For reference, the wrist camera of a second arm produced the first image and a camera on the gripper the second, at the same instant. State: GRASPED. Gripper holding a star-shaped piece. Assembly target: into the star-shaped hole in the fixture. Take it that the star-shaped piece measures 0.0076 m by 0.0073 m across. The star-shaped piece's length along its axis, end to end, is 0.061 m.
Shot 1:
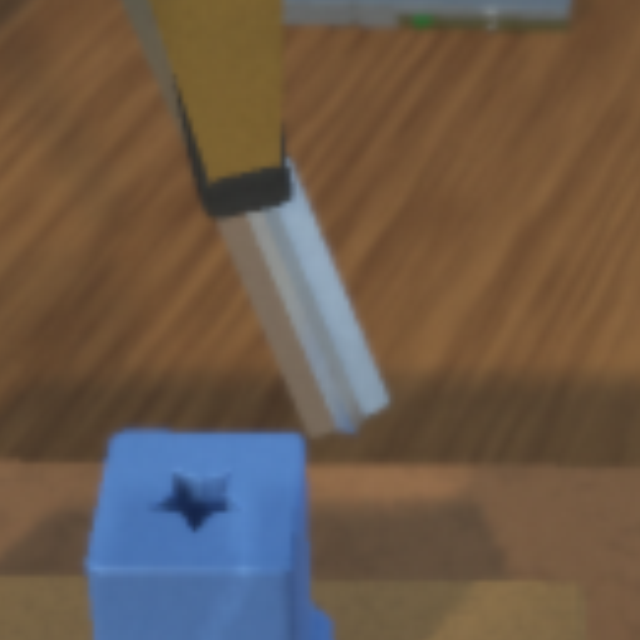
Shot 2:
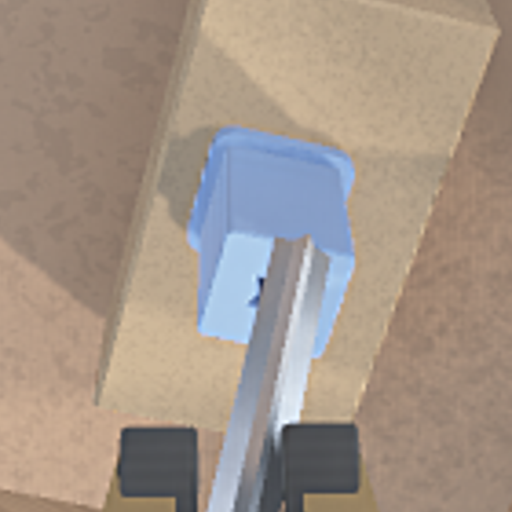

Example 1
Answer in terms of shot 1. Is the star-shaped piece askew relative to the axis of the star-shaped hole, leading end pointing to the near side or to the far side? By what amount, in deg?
near side, 10°
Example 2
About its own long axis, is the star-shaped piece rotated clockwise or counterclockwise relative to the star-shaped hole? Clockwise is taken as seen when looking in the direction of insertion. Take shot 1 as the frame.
counterclockwise
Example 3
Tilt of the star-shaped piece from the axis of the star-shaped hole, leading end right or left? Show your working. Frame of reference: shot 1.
Leading end at (348, 417)
20 mm back along its center line: (267, 224)
If it were straight, that would be at (343, 230)
The difference has a component of 74.7 px left
At about 11.93 px/mm, that's 74.7 / 11.93 = 6.3 mm
Its tail end leans asin(6.3 / 20) = 18° that way, so its leading end points right
So: right
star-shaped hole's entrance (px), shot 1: (198, 497)
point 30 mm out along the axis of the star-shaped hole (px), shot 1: (178, 221)
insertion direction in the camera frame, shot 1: [0.01, 0.86, 0.51]
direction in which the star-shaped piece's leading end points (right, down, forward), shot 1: [0.34, 0.87, 0.35]
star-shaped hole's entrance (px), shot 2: (275, 296)
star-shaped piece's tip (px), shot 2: (300, 250)
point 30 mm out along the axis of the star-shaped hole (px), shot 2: (283, 445)
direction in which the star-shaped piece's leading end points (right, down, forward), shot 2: [0.21, -0.65, 0.73]
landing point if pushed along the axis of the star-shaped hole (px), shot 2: (297, 213)
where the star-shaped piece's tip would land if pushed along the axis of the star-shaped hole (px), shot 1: (350, 493)
